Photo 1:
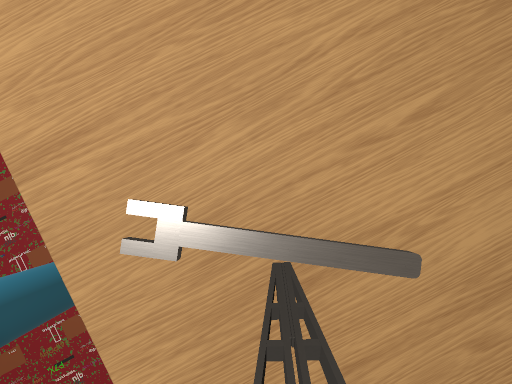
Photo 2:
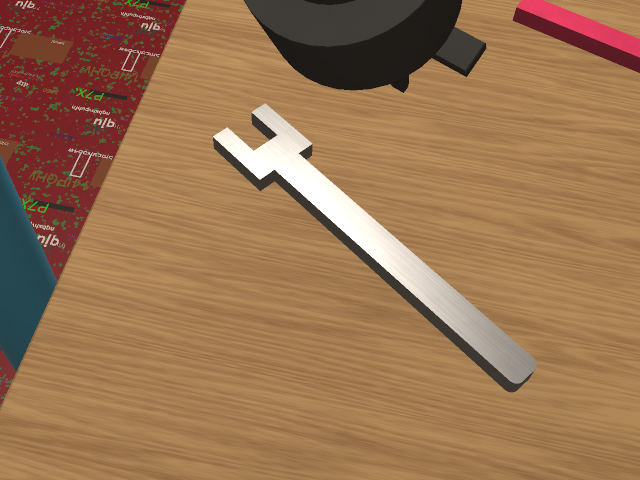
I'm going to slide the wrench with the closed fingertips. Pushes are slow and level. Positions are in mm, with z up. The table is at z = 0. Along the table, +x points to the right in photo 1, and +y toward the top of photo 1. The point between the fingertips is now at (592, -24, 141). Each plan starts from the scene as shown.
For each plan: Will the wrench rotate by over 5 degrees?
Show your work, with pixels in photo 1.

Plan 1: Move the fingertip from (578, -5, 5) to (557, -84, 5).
Center of mass: (258, 243)
Path: (252, 211) to (229, 295)
Looking along the push, its line passes 13 mm right of the center of mass.
Pushing on the right turns it counterclockwise.
Answer: Yes.

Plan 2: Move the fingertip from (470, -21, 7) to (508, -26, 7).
Center of mass: (258, 243)
Path: (137, 228) to (177, 233)
Looking along the push, its line passes 1 mm right of the center of mass.
That leaves almost no lever to turn it.
Answer: No.

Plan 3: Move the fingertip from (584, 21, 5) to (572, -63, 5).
Center of mass: (258, 243)
Path: (259, 183) to (247, 272)
Looking along the push, its line passes 6 mm right of the center of mass.
Pushing on the right turns it counterclockwise.
Answer: Yes.

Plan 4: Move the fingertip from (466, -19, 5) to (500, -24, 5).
Center of mass: (258, 243)
Path: (134, 226) to (170, 231)
The line of the push goes through the center of mass.
That leaves almost no lever to turn it.
Answer: No.

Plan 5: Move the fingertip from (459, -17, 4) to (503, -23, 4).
Center of mass: (258, 243)
Path: (126, 223) to (174, 230)
Looking along the push, its line passes 1 mm left of the center of mass.
That leaves almost no lever to turn it.
Answer: No.
